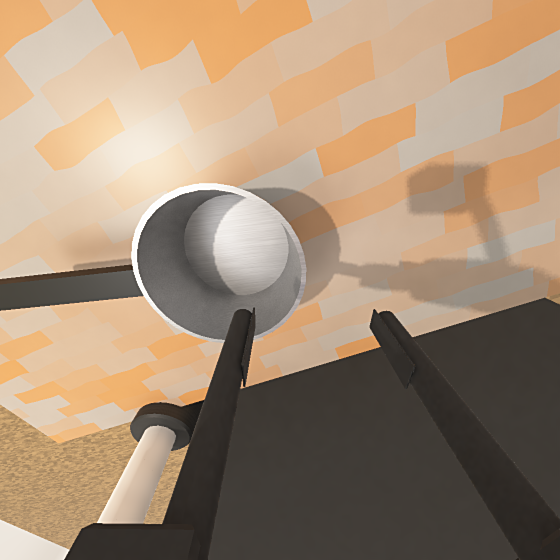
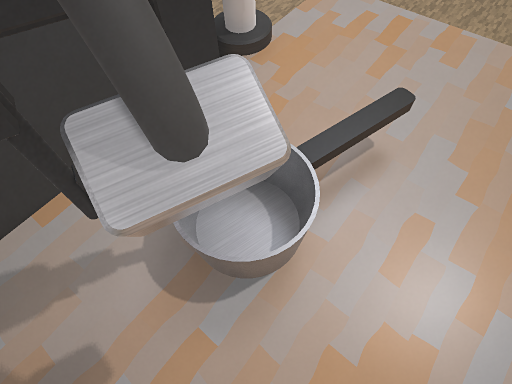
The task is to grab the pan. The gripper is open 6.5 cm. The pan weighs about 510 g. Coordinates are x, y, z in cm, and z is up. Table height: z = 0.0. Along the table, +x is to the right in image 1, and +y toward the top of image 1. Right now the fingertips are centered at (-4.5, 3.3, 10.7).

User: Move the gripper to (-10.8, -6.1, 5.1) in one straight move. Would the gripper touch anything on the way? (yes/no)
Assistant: no

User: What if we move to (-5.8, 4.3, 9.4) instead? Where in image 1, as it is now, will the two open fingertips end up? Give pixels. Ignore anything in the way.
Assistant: (236, 289) and (345, 290)

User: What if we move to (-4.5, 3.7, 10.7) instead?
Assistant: (255, 311) and (372, 312)
